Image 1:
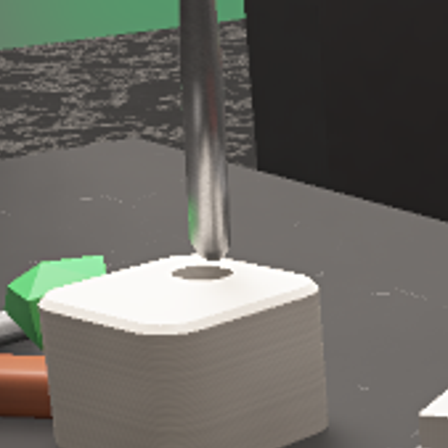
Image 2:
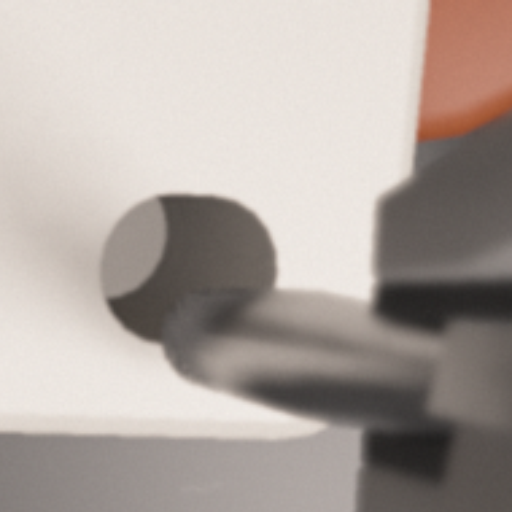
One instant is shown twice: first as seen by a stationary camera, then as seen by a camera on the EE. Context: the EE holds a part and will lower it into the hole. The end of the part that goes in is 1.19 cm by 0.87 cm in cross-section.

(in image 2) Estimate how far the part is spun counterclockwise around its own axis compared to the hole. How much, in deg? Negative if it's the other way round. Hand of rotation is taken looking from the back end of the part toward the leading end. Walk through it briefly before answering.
Across its leading end, its midline runs from (214, 370) to (227, 312)
Matched to the hole, that would run from (219, 370) to (222, 312)
So it's rolled about 9° clockwise
So: -9
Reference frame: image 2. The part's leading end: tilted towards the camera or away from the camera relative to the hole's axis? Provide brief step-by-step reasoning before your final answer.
Leading end at (221, 341)
50 mm back along its center line: (326, 358)
If it were straight, that would be at (445, 444)
The difference has a component of 136.5 px towards the camera
At about 13.19 px/mm, that's 136.5 / 13.19 = 10.3 mm
Its back end leans asin(10.3 / 50) = 12° that way, so its leading end points away from the camera
So: away
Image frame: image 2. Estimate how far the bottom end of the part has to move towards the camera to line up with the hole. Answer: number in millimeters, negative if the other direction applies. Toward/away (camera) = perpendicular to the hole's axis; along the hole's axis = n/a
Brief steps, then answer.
Image 2: leading end at (221, 341), hole at (190, 270)
Image 1: leading end at (211, 255), hole at (201, 272)
Let g be the gap along the axis, d the offset away from image 2's camera, and s the offset downward in image 2
s ≈ 4.7 mm
In image 2 it looks 4.8 mm out along the axis: 0.32 g + 0.95 d - 0.03 s = 4.8
In image 1 it looks 4.3 mm out along the axis: 0.97 g + 0.24 d + 0.09 s = 4.3
Solving: g = 3.0 mm, d = 4.2 mm
So: +4.2
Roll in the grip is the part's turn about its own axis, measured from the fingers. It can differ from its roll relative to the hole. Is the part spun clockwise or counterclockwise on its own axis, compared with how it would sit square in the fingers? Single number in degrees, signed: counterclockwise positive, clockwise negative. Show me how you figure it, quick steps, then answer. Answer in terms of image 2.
Across its leading end, its midline runs from (214, 370) to (227, 312)
Square in the fingers, that would run from (219, 370) to (222, 312)
So it's rolled about 9° clockwise
So: -9
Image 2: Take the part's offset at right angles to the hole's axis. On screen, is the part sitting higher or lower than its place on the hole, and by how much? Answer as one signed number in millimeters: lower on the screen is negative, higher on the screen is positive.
-4.7 mm
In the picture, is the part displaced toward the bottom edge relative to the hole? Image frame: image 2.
Yes
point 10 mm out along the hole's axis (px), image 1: (198, 235)
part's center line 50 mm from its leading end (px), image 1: (201, 73)
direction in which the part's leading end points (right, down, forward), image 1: [-0.06, 0.83, 0.56]
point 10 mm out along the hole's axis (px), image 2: (225, 284)
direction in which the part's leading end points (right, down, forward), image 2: [-0.12, -0.16, 0.98]
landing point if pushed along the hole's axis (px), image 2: (210, 336)
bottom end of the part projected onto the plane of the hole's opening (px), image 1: (212, 266)
